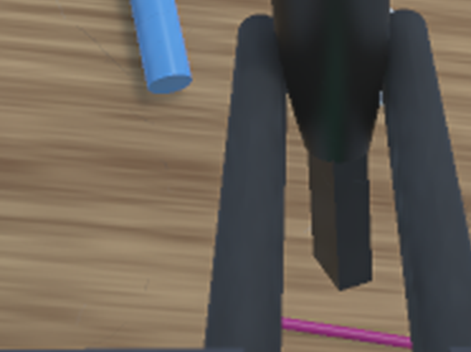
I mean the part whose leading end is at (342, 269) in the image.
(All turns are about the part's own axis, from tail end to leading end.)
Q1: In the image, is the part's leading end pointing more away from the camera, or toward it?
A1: Away
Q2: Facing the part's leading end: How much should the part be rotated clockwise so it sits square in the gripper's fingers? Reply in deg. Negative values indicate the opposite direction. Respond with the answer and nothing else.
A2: -24
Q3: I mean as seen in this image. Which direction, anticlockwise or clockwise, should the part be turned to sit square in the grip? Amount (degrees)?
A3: 24° clockwise
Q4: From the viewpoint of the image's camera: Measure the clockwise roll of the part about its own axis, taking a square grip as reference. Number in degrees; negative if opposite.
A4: -24
